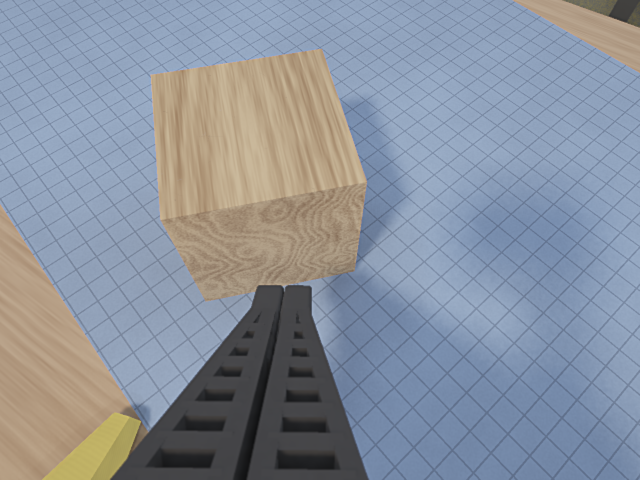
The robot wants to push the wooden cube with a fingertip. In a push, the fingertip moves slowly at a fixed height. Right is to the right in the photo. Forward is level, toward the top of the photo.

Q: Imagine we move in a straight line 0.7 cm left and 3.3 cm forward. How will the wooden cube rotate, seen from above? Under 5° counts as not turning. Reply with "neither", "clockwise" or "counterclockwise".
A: neither

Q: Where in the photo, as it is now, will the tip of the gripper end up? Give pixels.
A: (263, 197)

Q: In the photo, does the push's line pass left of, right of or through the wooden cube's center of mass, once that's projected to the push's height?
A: Through it

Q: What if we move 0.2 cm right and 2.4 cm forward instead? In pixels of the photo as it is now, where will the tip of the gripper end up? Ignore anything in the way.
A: (295, 223)

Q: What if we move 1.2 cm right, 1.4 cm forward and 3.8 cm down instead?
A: (330, 306)

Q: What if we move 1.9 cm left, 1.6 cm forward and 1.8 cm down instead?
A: (227, 275)

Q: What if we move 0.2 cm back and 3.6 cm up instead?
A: (271, 241)

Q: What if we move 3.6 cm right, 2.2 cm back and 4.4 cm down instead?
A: (404, 421)

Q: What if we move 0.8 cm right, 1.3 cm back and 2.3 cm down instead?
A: (315, 375)

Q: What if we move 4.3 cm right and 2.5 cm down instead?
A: (431, 333)
